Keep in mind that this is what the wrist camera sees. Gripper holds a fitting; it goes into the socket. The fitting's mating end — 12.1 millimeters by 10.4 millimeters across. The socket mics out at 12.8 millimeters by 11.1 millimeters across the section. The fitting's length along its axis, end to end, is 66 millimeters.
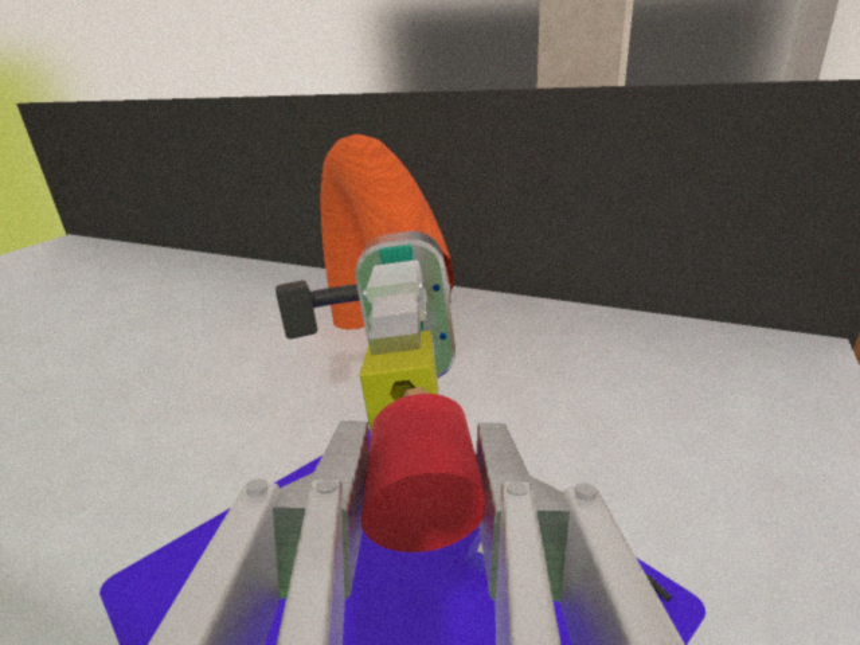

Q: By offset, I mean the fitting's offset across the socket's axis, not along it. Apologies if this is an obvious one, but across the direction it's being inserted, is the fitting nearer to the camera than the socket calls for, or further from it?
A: nearer
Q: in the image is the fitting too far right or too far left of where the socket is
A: too far right
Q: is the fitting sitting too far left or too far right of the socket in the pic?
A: too far right
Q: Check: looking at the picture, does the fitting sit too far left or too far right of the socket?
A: Too far right
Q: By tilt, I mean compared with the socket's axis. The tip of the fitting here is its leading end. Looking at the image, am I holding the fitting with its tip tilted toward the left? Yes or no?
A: Yes
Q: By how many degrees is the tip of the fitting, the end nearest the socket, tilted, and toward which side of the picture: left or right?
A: 2° to the left
